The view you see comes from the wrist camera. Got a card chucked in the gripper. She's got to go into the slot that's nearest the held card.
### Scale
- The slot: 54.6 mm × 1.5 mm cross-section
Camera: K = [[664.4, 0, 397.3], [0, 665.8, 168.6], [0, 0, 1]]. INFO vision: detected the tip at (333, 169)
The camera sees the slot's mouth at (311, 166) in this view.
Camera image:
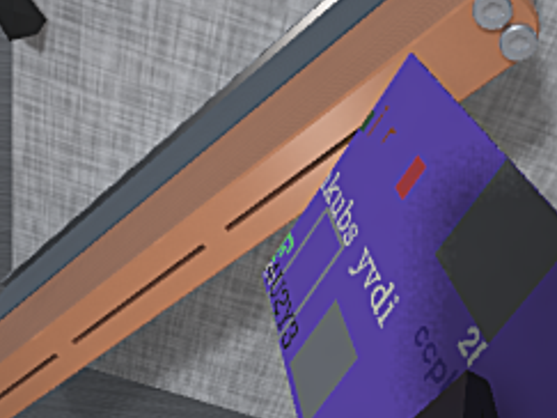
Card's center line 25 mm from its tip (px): (370, 248)
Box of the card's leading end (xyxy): [265, 58, 409, 269]
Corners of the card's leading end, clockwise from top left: (405, 58), (409, 60), (269, 269), (265, 267)
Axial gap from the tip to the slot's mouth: 0.85 cm
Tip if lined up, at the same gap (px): (304, 191)
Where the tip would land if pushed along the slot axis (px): (339, 145)
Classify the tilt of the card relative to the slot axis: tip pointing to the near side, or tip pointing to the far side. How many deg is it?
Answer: Far side, 8 degrees
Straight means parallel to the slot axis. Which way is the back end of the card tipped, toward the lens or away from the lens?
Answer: Toward the lens
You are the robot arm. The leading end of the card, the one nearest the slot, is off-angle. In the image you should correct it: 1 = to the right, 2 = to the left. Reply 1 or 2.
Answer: 1
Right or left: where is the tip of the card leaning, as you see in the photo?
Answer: left
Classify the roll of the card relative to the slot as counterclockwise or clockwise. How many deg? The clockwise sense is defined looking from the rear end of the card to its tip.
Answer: Counterclockwise, 13 degrees
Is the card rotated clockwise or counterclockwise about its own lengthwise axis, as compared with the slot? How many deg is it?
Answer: Counterclockwise, 13 degrees
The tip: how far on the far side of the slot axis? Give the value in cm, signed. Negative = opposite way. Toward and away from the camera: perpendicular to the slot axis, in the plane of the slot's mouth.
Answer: -0.70
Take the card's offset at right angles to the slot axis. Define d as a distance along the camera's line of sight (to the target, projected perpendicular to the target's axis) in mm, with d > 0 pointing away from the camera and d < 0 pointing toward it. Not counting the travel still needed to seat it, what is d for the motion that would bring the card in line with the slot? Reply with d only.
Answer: 7.0
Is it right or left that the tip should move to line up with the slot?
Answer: Left
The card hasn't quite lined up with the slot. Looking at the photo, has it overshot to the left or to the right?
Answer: It has overshot to the right.
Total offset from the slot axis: 0.83 cm
